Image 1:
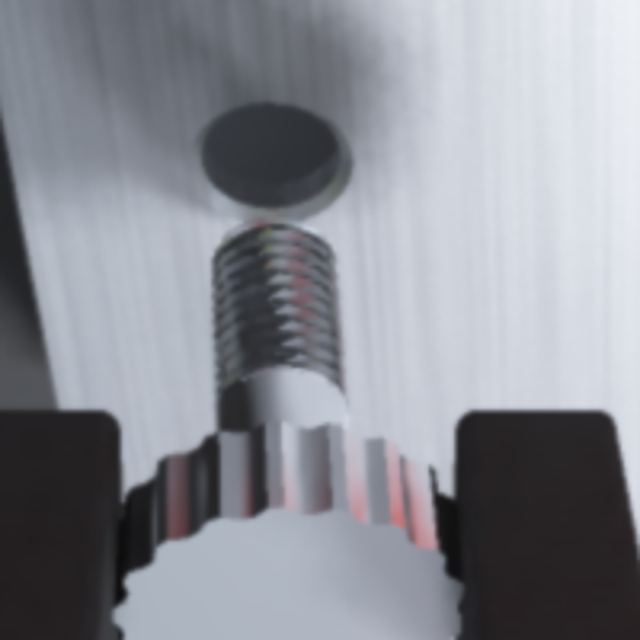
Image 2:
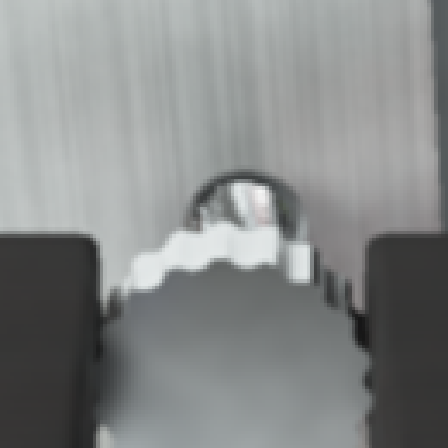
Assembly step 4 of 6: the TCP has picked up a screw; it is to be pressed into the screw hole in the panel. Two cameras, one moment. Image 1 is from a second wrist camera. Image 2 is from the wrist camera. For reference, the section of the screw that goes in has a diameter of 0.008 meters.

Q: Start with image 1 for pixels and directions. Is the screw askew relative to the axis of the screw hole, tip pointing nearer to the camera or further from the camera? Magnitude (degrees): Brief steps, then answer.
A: Tip at (273, 258)
20 mm back along its center line: (285, 513)
If it were straight, that would be at (272, 504)
The difference has a component of 8.8 px further from the camera
At about 11.88 px/mm, that's 8.8 / 11.88 = 0.7 mm
Its back end leans asin(0.7 / 20) = 2° that way, so its tip points nearer to the camera
So: nearer, 2°
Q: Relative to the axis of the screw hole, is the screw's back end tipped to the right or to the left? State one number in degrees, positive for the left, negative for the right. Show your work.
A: Tip at (273, 258)
20 mm back along its center line: (285, 513)
If it were straight, that would be at (272, 504)
The difference has a component of 13.3 px to the right
At about 17.86 px/mm, that's 13.3 / 17.86 = 0.7 mm
Its back end leans asin(0.7 / 20) = 2° that way, so its tip points to the left
So: -2
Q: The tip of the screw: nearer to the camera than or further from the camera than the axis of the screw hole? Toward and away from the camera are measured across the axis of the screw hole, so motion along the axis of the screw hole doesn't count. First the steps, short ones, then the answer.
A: Image 1: tip at (273, 258), screw hole at (270, 164)
Image 2: tip at (243, 225), screw hole at (245, 226)
Let g be the gap along the axis, d the offset away from image 1's camera, and s the offset to the right in image 1
s ≈ 0.2 mm
In image 1 it looks 5.8 mm out along the axis: 0.66 g + 0.75 d = 5.8
In image 2 it looks 0.0 mm out along the axis: 0.43 g - 0.9 d - 0.02 s = 0.0
Solving: g = 5.7 mm, d = 2.7 mm
So: further
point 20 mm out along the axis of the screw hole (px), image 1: (268, 396)
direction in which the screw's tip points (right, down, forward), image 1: [-0.04, -0.67, 0.75]
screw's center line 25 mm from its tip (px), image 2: (232, 371)
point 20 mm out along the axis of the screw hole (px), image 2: (247, 343)
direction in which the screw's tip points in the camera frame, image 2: [0.04, -0.29, 0.96]
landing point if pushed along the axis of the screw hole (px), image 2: (243, 196)
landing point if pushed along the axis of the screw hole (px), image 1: (274, 197)
